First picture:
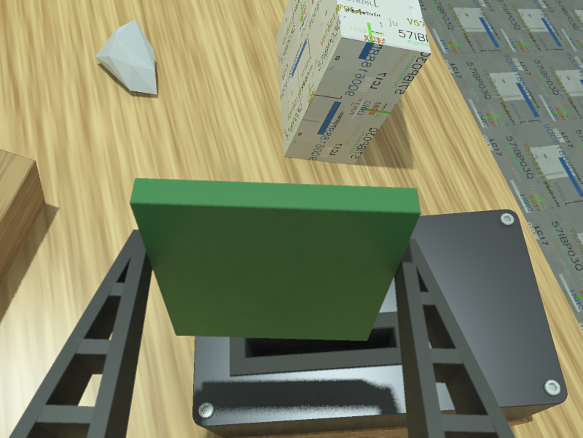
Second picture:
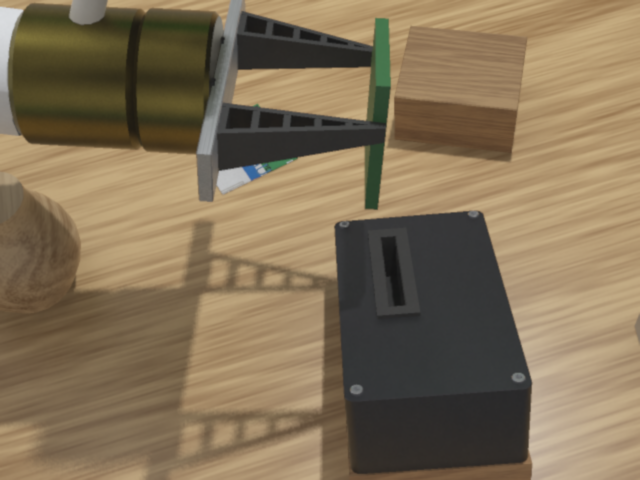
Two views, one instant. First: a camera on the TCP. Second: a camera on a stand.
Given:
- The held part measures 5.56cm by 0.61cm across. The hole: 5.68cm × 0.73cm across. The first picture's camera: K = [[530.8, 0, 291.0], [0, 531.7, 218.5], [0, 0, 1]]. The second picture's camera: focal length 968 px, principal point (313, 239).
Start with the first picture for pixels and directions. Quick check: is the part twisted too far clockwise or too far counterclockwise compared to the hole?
clockwise

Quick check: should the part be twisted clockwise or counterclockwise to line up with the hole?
counterclockwise

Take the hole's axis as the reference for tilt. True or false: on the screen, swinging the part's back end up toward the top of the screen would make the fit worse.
True

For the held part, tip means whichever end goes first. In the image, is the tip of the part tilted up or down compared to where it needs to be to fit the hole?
down

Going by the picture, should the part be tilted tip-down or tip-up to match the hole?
tip-up

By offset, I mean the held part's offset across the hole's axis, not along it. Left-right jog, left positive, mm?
-12.9 mm

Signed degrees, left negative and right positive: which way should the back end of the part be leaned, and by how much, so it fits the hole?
-7°

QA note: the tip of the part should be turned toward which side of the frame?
Right

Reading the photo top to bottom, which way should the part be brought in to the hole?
Toward the top

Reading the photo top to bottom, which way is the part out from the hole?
Toward the bottom

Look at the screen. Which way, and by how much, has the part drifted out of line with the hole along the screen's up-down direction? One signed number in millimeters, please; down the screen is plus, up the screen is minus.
+7.7 mm
